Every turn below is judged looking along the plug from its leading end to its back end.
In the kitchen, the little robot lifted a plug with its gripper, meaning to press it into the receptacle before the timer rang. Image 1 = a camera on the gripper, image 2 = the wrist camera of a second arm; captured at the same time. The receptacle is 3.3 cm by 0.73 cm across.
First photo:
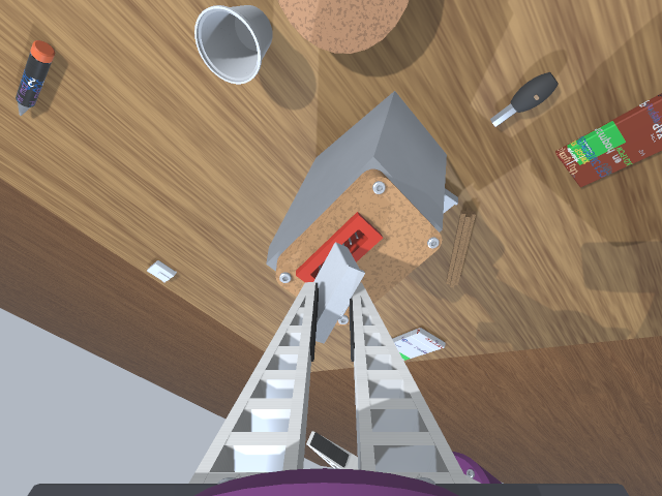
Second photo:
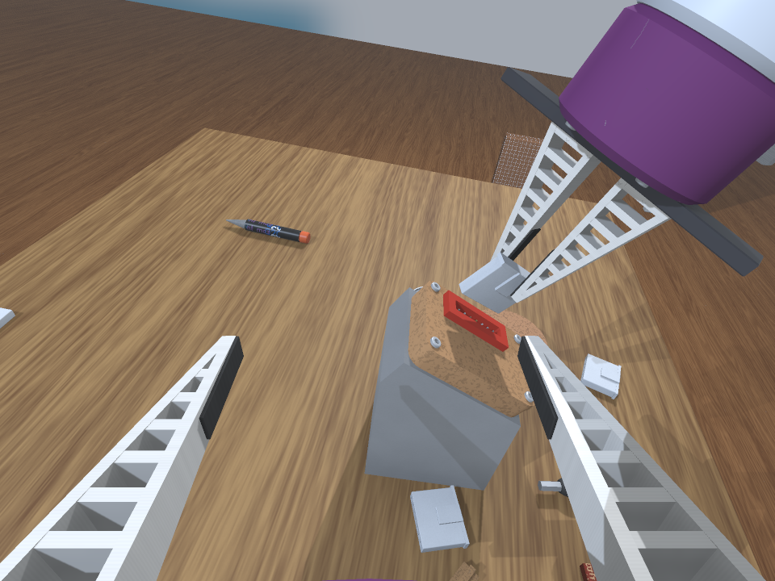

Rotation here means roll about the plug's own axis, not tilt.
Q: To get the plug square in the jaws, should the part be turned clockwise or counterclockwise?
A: clockwise
